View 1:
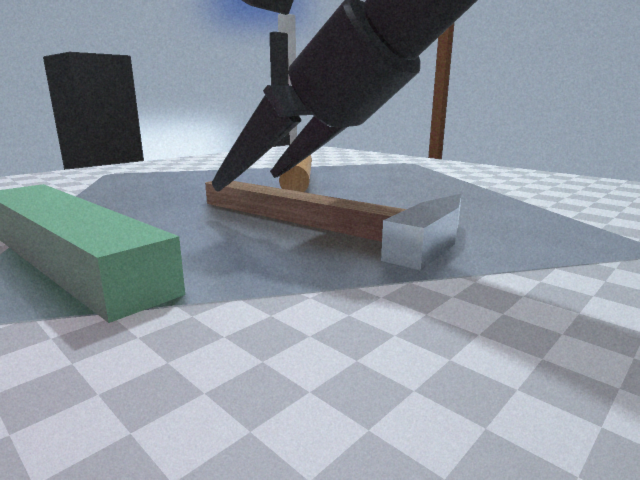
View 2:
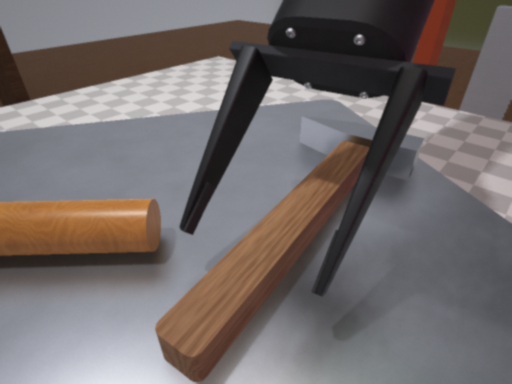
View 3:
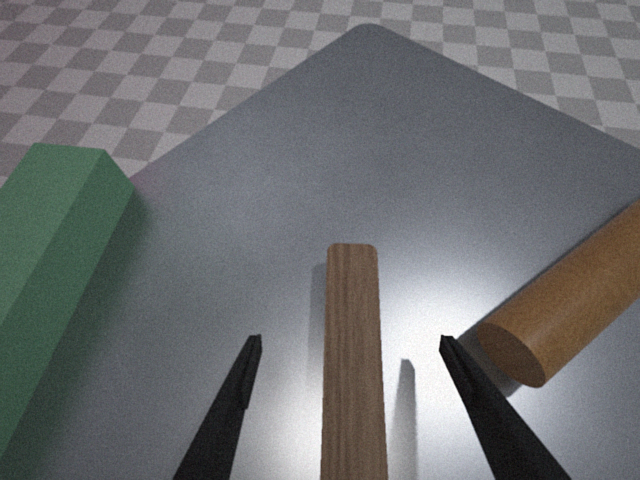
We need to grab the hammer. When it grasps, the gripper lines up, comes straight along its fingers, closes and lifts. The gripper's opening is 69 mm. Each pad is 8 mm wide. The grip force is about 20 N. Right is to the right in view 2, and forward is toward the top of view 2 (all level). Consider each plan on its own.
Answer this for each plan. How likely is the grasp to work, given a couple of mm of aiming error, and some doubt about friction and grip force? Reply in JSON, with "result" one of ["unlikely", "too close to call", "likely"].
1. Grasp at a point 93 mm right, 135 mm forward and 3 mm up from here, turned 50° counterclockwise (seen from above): {"result": "unlikely"}
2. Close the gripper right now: {"result": "unlikely"}
